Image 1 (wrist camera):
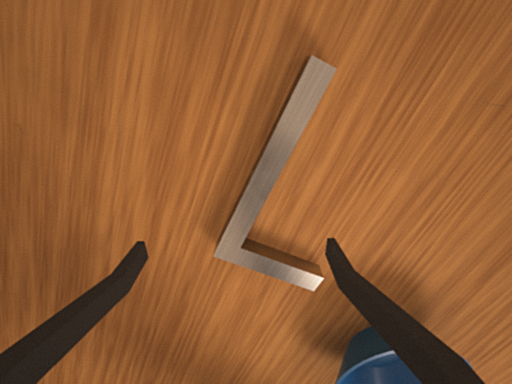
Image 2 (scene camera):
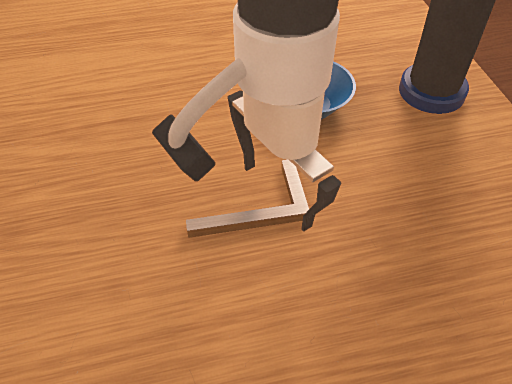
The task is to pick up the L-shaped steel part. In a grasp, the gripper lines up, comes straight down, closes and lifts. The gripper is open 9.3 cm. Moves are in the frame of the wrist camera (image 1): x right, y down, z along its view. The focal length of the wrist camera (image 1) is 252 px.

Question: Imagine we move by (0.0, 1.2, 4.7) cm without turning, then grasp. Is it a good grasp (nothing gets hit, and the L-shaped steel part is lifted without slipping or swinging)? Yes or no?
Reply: Yes
